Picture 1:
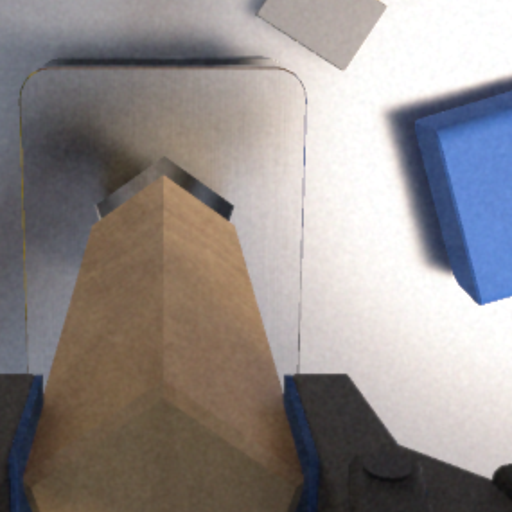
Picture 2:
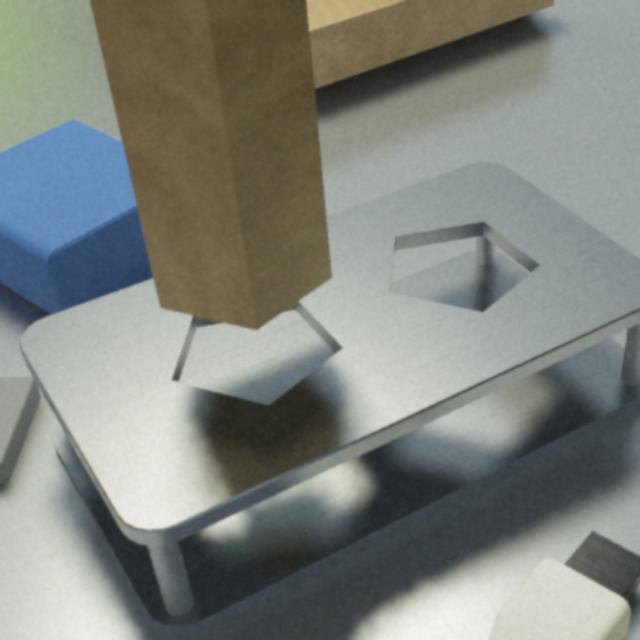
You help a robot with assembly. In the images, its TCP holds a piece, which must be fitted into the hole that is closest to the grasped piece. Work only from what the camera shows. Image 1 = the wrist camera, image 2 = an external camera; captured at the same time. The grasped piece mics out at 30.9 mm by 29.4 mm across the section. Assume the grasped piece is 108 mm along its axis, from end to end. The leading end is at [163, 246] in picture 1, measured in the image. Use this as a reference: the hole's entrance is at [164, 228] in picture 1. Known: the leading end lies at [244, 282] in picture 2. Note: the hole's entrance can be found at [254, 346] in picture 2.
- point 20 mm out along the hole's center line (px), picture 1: [164, 252]
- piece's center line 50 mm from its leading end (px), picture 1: [163, 329]
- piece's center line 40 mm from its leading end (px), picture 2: [211, 77]
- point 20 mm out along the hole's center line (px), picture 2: [240, 261]
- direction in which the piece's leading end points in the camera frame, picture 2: [0.02, 0.76, 0.65]
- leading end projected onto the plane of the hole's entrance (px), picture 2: [254, 347]
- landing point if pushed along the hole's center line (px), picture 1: [163, 228]
